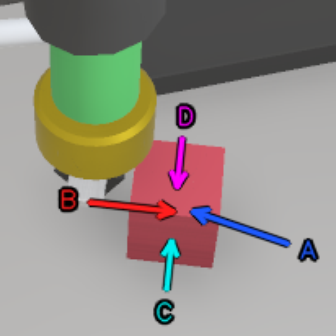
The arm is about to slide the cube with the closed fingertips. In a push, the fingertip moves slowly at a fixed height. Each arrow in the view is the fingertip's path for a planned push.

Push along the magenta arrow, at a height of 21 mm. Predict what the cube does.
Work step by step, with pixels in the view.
The push goes from (182, 138) to (177, 186).
In the view, it goes mostly down.
The center of mass is at (175, 203).
The push's line passes through the center of mass.
Pushing down, through the center of mass, slides it with almost no turn.
Answer: It slides along with almost no turn.
